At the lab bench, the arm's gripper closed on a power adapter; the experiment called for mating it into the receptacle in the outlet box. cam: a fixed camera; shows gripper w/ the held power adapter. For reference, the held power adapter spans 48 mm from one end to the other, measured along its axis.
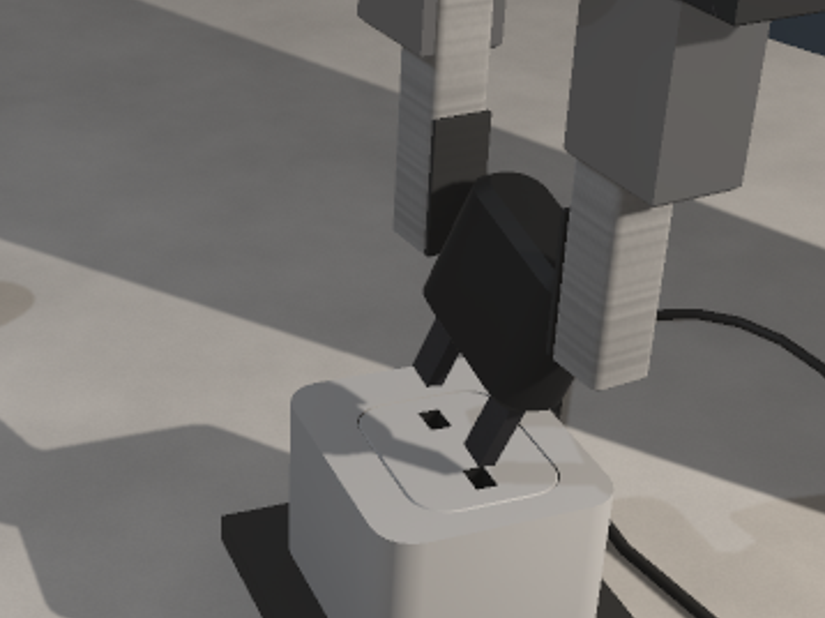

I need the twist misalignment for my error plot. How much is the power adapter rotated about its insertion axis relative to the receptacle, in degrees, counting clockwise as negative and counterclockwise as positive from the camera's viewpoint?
8°

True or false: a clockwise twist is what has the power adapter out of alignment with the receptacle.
False

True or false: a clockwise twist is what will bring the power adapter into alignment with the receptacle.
True

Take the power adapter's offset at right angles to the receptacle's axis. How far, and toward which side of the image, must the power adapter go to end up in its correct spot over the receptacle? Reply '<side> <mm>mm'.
right 1.5mm

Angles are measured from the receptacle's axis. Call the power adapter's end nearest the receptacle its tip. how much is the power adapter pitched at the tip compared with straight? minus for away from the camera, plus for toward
-7°

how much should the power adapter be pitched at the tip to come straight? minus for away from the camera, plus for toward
+7°

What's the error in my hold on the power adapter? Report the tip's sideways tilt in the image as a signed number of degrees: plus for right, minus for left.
-19°
